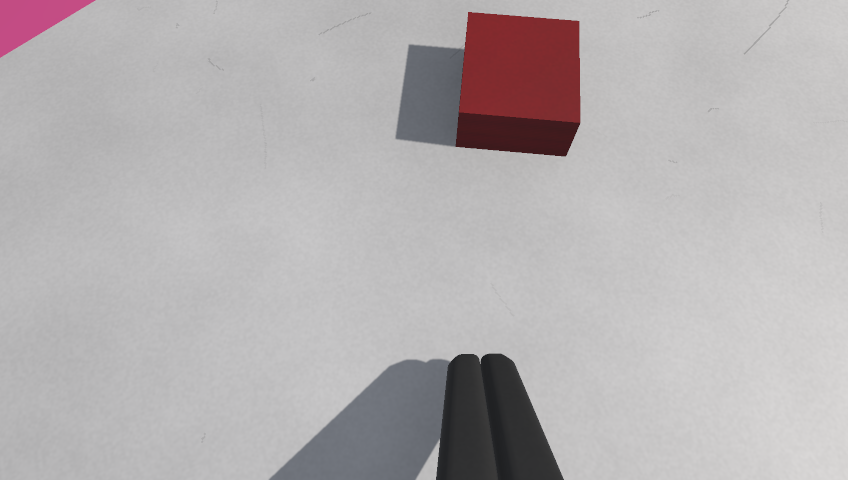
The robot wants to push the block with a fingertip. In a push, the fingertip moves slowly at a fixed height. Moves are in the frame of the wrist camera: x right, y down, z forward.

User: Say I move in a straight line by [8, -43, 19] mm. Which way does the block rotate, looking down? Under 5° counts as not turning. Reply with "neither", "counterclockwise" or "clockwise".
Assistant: neither

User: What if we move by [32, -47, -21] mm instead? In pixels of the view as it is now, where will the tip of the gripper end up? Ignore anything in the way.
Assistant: [752, 26]
